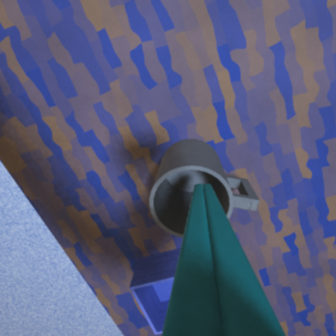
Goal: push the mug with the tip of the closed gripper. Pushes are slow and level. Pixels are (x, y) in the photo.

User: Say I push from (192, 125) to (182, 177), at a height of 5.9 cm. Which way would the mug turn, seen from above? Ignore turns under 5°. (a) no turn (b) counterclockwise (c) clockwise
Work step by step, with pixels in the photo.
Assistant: In the photo, it goes mostly down.
The center of mass is at (196, 180). Projected to the push's height, it's at (197, 194).
The push's line passes left of the center of mass.
Pushing down, left of the center of mass, turns it counterclockwise.
Answer: b
